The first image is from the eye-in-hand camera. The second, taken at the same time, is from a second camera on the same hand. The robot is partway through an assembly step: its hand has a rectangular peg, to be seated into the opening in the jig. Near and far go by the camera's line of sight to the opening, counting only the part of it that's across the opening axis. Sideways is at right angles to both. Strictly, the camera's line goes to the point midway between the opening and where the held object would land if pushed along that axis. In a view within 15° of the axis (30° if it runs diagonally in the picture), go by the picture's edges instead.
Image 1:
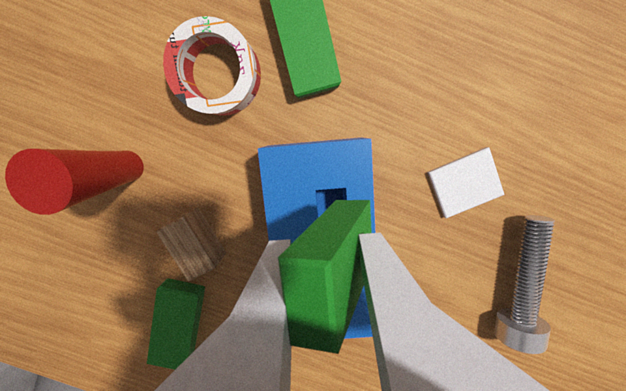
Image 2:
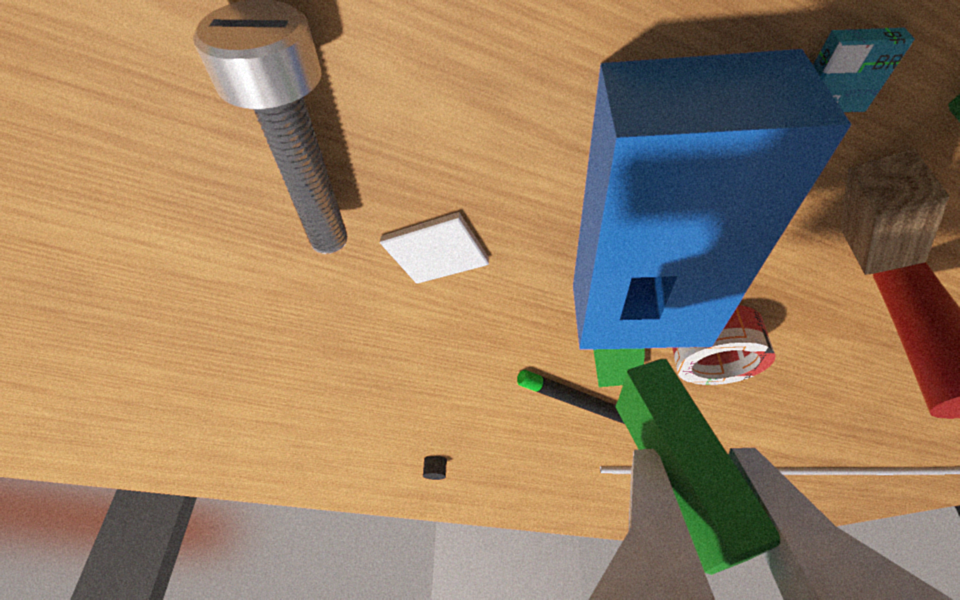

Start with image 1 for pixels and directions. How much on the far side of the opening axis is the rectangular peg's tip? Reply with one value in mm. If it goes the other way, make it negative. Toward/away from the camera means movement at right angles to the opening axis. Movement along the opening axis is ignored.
-0.2
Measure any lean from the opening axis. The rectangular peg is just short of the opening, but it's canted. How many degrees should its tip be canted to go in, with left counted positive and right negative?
+19°
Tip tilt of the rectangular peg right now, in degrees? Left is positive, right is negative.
-19°
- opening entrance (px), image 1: (332, 215)
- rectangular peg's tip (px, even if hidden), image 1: (355, 229)
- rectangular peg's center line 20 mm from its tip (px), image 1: (340, 253)
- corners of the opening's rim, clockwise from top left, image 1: (315, 190), (346, 187), (349, 239), (319, 241)
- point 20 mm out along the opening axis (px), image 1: (335, 229)
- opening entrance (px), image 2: (646, 299)
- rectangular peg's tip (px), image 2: (637, 381)
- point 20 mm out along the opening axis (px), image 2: (658, 358)
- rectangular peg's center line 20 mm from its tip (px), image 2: (676, 447)
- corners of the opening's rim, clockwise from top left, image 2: (631, 277), (677, 276), (659, 319), (619, 320)
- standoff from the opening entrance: 26.1 mm
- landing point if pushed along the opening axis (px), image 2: (624, 303)
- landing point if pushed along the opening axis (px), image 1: (347, 210)
